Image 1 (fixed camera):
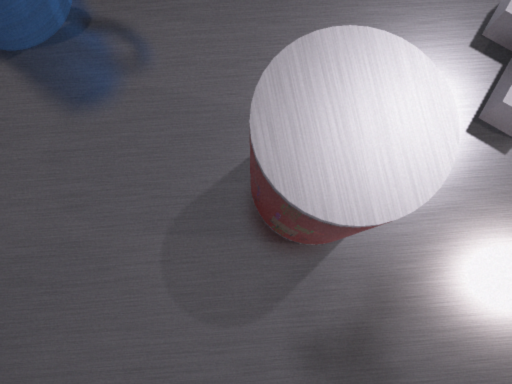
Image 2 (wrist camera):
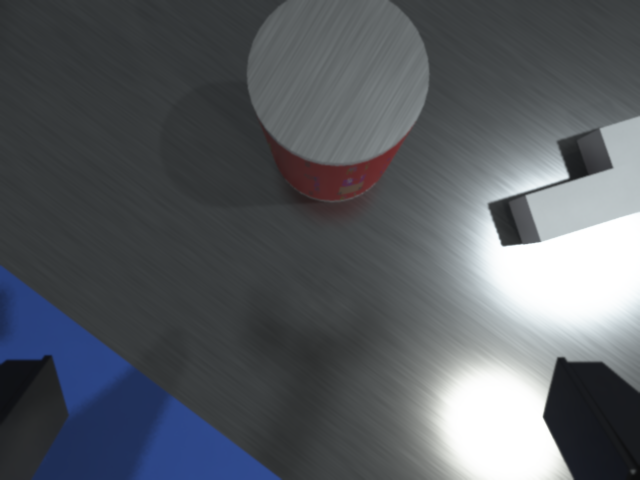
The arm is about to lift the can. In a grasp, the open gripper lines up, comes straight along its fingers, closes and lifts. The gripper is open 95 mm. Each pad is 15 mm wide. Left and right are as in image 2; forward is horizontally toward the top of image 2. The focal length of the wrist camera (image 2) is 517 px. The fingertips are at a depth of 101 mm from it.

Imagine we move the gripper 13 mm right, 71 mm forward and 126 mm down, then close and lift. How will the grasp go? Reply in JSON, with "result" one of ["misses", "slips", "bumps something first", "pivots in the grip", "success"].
{"result": "slips"}

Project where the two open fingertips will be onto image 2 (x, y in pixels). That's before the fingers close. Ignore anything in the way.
(236, 165) and (448, 165)

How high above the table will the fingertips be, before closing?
86 mm

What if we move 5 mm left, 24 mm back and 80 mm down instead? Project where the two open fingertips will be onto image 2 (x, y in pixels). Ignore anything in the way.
(159, 405) and (433, 406)
